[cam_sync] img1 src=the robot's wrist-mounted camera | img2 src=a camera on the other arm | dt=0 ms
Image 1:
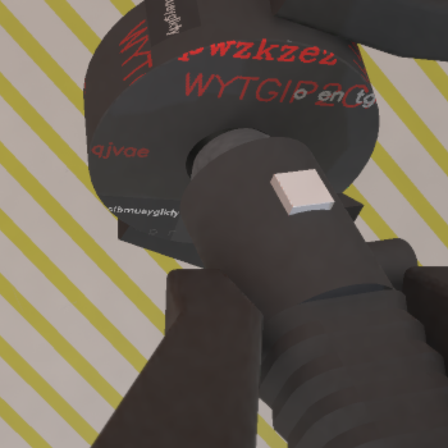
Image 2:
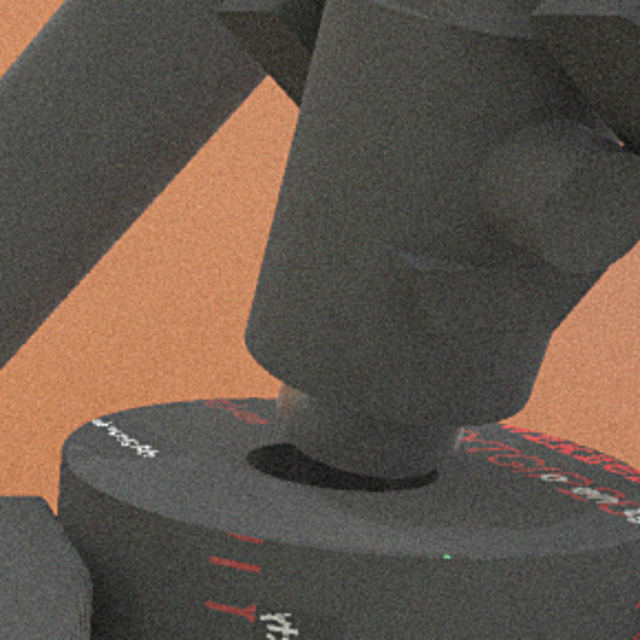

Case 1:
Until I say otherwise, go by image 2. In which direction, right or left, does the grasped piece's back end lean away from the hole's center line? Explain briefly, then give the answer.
Tip at (360, 440)
30 mm back along its center line: (474, 59)
If it were straight, that would be at (409, 44)
The difference has a component of 64.4 px right
At about 14.94 px/mm, that's 64.4 / 14.94 = 4.3 mm
Its back end leans asin(4.3 / 30) = 8° that way, so its tip points left
Final answer: right
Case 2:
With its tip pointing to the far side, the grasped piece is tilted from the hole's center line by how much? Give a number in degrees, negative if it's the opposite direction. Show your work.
If it were straight, the grasped piece would be seen about 76° from end-on
It's seen about 66° from end-on
Its back end leans 76 - 66 = 10° to the near side, so its tip points to the far side
Final answer: +10
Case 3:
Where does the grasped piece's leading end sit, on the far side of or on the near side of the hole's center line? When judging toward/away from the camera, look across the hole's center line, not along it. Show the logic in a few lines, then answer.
Image 2: tip at (360, 440), hole at (340, 465)
Image 1: tip at (229, 157), hole at (231, 160)
Let g be the gap along the axis, d the offset away from image 2's camera, and s the offset to the right in image 2
s ≈ 1.3 mm
In image 2 it looks 2.1 mm out along the axis: 0.97 g + 0.25 d = 2.1
In image 1 it looks -0.5 mm out along the axis: 0.73 g - 0.56 d - 0.38 s = -0.5
Solving: g = 1.6 mm, d = 2.1 mm
Final answer: far side
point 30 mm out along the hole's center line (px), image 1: (261, 313)
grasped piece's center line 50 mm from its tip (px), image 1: (377, 433)
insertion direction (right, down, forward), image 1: [0.01, -0.81, 0.58]
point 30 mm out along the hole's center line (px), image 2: (388, 67)
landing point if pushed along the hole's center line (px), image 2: (358, 460)
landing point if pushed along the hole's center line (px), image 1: (228, 149)
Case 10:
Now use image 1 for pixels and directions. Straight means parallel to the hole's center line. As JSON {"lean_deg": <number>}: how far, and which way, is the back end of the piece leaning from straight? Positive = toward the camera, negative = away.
{"lean_deg": -5}
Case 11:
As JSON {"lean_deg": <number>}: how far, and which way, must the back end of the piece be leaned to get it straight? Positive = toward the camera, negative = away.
{"lean_deg": 5}
